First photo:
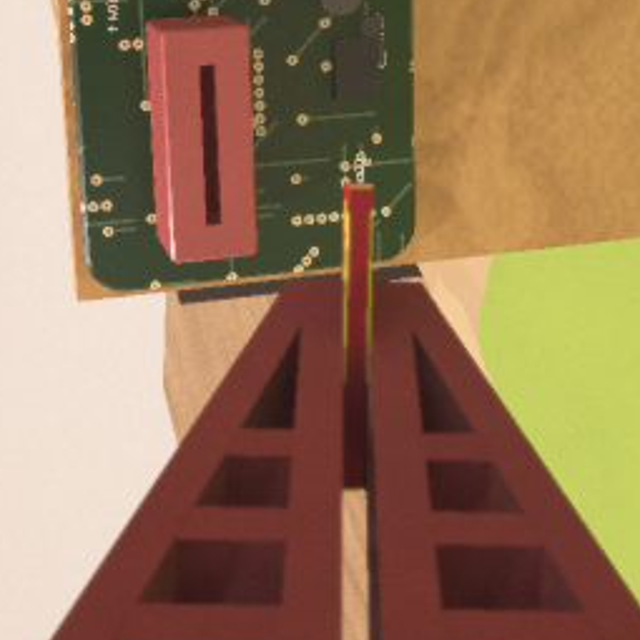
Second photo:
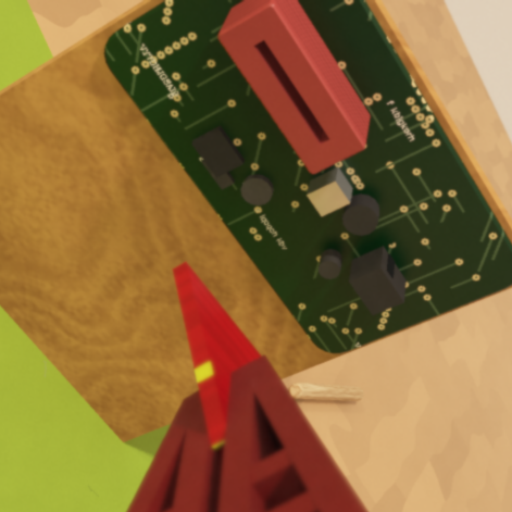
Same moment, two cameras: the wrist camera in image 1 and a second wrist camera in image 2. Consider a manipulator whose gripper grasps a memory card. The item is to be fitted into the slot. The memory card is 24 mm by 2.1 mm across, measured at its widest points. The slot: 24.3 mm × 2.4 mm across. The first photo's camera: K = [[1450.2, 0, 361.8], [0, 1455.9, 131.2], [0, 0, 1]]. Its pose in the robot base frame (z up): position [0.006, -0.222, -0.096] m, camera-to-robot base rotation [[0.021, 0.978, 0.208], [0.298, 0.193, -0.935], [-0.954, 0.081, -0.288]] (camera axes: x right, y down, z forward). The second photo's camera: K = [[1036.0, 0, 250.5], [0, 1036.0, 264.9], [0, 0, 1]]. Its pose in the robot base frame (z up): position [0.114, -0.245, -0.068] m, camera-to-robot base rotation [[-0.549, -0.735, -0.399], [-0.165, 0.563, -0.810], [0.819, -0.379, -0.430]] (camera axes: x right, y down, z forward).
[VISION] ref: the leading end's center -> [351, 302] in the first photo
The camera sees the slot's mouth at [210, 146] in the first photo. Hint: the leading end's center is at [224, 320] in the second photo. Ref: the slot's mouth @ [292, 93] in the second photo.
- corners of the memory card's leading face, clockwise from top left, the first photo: [344, 182], [364, 182], [358, 422], [337, 422]
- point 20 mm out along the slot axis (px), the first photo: [240, 175]
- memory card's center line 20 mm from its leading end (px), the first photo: [354, 322]
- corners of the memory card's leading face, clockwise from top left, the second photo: [172, 268], [185, 260], [270, 366], [258, 373]
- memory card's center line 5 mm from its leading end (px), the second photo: [230, 343]
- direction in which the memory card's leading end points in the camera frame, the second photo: [-0.19, -0.60, 0.78]
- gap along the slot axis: 7.5 cm
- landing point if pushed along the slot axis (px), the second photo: [294, 89]
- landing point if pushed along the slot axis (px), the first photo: [205, 150]
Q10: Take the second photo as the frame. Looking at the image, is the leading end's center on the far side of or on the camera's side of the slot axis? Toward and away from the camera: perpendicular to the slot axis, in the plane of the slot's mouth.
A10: camera's side
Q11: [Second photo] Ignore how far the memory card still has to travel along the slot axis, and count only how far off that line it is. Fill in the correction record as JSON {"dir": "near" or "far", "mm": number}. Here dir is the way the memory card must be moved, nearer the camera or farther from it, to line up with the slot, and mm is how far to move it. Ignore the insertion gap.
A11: {"dir": "far", "mm": 1}
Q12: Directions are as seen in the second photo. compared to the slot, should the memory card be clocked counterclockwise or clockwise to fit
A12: counterclockwise
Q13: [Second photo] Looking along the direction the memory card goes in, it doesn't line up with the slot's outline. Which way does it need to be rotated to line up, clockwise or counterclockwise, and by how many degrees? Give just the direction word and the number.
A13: counterclockwise 5
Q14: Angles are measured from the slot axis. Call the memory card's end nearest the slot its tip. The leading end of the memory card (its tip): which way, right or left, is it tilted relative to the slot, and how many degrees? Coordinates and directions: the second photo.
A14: Left, 21°
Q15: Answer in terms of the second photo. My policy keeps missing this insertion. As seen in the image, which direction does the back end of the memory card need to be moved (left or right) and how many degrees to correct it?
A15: Left, 21 degrees
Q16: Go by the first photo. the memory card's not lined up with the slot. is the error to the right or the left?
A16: to the left
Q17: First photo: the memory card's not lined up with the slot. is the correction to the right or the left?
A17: to the right
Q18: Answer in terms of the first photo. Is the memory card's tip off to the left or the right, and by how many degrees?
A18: The right, 16°
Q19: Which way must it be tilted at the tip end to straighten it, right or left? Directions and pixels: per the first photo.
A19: left
